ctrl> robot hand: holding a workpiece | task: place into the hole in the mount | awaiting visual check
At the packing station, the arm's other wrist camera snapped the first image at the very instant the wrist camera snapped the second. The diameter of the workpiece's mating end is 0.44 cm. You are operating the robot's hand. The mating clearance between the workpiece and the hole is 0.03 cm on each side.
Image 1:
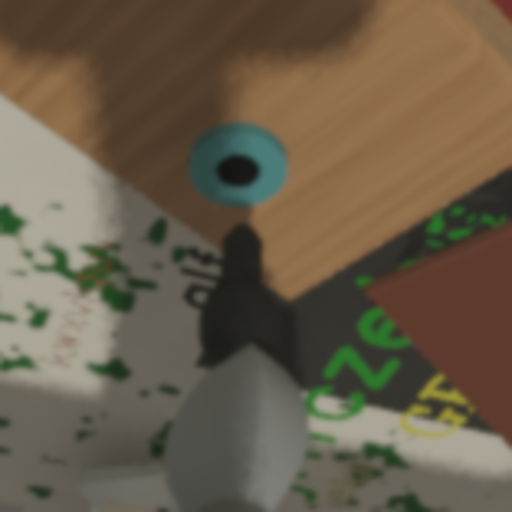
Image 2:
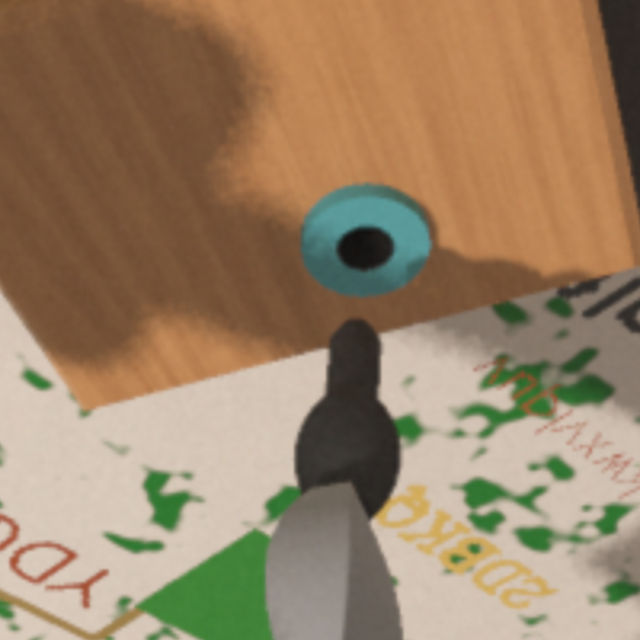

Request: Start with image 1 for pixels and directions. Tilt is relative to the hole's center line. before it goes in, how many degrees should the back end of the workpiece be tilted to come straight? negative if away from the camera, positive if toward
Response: -5°

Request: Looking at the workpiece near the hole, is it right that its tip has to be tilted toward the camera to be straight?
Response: Yes

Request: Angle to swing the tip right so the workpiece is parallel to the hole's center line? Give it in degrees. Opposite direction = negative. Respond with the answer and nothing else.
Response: -1

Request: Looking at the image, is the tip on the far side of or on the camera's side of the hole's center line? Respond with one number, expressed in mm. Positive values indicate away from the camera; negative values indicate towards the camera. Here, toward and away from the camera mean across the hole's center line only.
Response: -2
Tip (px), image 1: (242,232)
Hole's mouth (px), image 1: (238,171)
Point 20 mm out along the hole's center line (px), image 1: (236,304)
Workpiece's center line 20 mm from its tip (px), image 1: (238,368)
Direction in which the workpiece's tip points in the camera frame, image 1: [0.02, -0.79, 0.62]
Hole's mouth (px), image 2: (365,248)
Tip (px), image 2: (356,329)
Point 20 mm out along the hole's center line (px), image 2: (375,418)
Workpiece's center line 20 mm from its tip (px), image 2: (343,513)
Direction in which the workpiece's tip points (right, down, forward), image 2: [0.06, -0.82, 0.57]
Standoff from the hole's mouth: 11 mm
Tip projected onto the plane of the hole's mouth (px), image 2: (351,237)
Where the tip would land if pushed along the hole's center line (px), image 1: (243,160)
